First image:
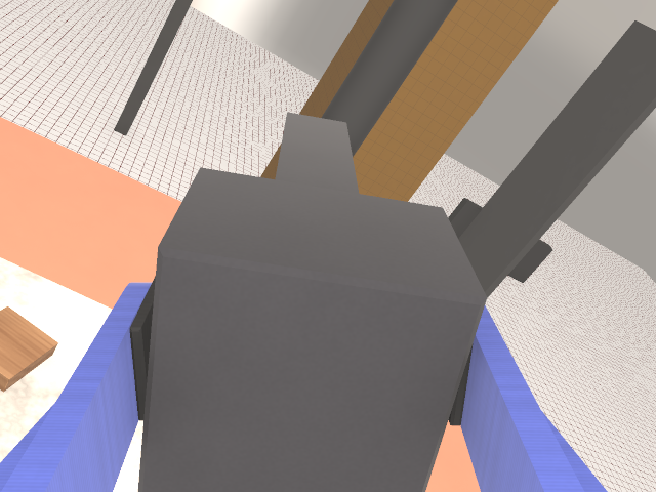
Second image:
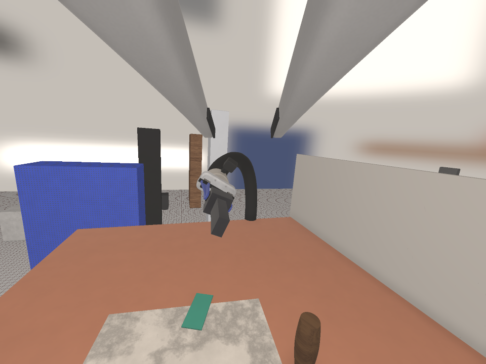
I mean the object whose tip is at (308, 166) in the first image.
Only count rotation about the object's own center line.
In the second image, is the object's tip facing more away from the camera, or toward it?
Toward

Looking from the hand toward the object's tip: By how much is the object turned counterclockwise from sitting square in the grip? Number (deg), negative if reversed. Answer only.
-8
